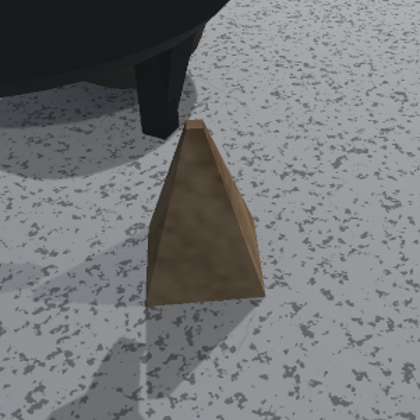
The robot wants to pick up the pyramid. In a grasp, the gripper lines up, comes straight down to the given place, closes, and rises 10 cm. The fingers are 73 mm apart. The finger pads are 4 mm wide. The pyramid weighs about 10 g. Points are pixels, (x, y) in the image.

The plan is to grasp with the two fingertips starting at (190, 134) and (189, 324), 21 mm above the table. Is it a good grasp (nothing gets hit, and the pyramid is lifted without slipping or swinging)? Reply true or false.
true
